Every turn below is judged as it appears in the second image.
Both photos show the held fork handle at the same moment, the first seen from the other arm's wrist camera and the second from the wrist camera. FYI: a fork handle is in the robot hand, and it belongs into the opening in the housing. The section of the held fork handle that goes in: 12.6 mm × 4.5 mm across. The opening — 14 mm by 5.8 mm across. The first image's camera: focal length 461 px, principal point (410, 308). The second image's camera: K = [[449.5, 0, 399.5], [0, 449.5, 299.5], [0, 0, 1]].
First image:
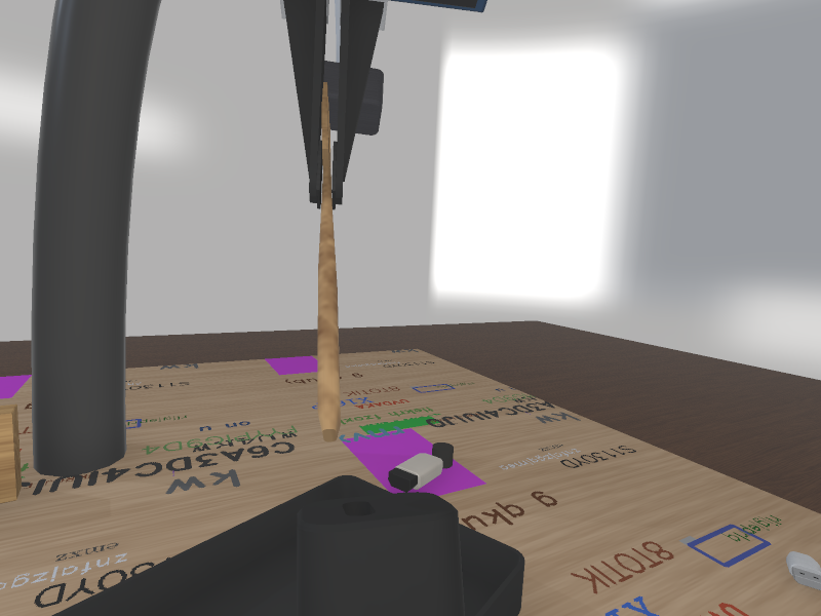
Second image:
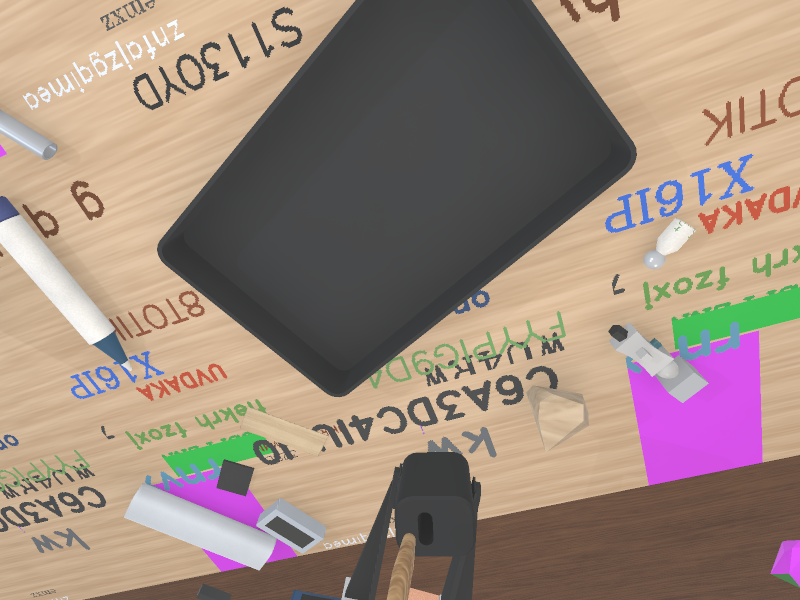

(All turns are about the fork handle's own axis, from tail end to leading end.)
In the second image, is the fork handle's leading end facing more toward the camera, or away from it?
away
